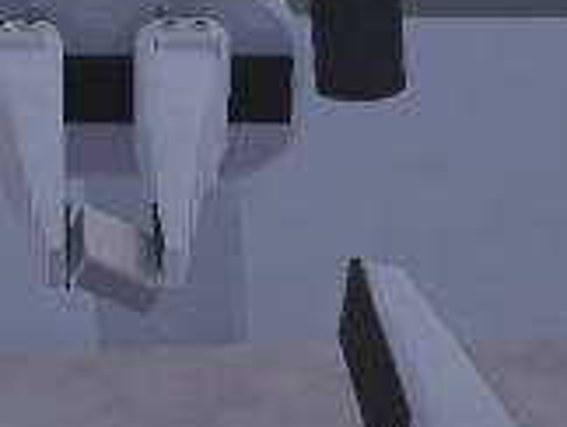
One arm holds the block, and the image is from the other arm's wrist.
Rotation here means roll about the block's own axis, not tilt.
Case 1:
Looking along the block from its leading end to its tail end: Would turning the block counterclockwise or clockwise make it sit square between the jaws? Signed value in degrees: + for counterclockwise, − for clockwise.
+25
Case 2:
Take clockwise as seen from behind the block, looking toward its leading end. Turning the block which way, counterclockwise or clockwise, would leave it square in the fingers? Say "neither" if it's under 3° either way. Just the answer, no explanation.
clockwise
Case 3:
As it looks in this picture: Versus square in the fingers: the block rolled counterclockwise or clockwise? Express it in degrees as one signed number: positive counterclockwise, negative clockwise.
-25
